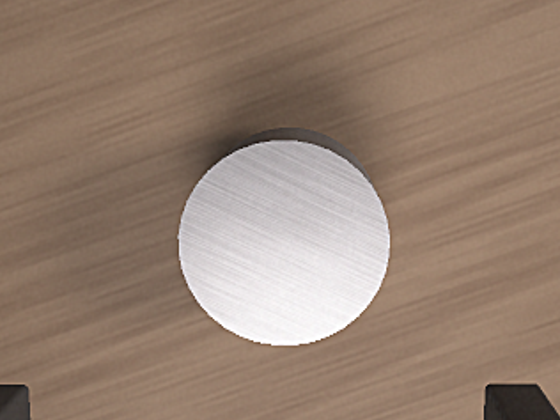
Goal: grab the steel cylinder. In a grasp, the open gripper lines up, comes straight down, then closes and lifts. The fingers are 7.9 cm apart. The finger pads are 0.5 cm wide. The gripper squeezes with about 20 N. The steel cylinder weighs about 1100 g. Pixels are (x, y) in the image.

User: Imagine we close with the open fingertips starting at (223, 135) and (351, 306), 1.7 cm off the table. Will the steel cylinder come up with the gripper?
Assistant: Yes.
